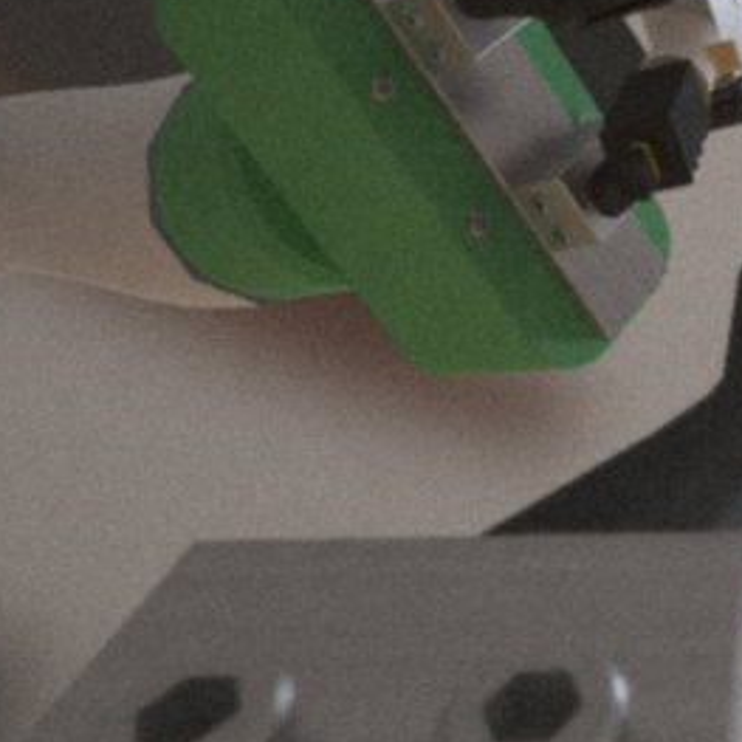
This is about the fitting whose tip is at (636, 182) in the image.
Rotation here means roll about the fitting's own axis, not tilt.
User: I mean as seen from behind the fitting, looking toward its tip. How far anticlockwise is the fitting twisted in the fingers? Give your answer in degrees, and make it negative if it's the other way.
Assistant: +13.2

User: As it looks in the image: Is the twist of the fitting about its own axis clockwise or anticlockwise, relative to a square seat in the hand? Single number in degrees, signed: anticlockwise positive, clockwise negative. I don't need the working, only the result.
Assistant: -13.2

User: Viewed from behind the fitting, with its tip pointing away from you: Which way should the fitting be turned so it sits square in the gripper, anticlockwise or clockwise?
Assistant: clockwise

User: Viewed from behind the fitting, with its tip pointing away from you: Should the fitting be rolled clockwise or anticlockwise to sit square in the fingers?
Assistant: clockwise
